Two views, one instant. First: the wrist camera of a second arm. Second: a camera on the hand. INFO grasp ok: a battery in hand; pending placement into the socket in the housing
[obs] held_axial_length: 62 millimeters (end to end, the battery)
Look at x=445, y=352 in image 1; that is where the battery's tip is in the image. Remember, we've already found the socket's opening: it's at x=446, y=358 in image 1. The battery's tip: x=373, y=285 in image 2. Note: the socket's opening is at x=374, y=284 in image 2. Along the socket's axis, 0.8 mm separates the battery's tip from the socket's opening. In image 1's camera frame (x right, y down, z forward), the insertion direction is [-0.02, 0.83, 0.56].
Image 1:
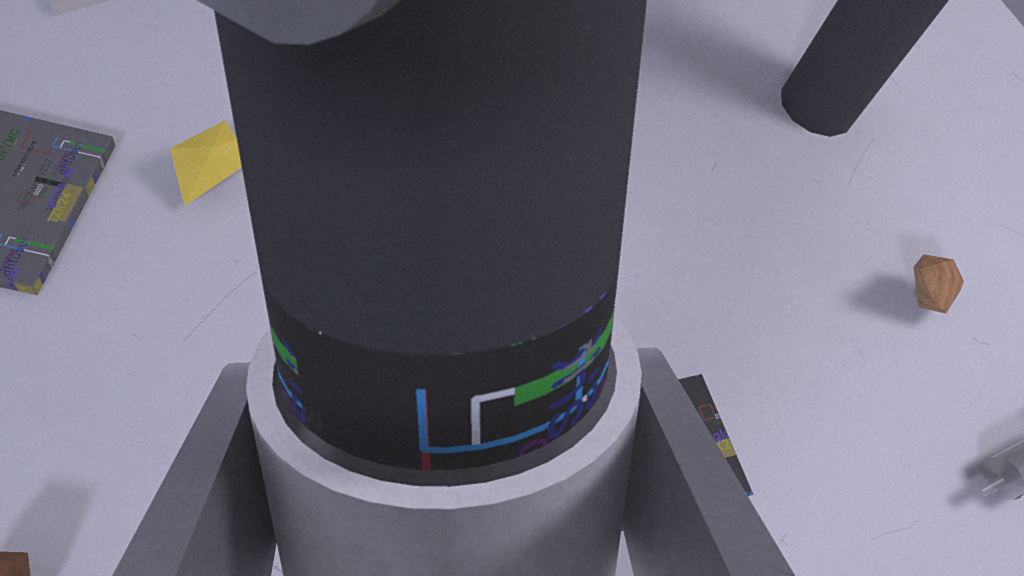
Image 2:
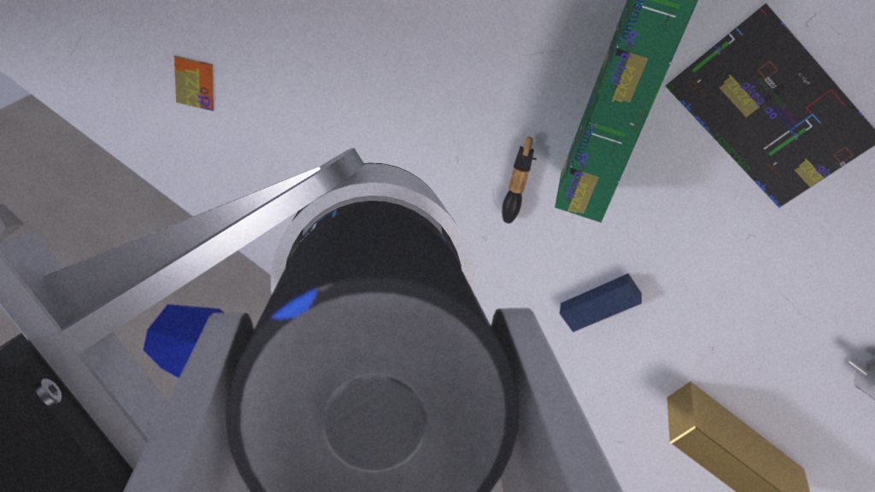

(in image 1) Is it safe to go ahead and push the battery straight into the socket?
Yes. It's lined up and straight, so push it straight in.
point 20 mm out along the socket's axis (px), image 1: x=441, y=183
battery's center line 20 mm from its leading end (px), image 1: x=439, y=176
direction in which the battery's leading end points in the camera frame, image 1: [-0.02, 0.82, 0.57]
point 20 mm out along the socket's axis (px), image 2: x=375, y=313
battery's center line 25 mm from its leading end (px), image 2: x=374, y=324
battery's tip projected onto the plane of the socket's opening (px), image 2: x=373, y=283
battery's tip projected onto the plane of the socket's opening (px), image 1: x=445, y=359
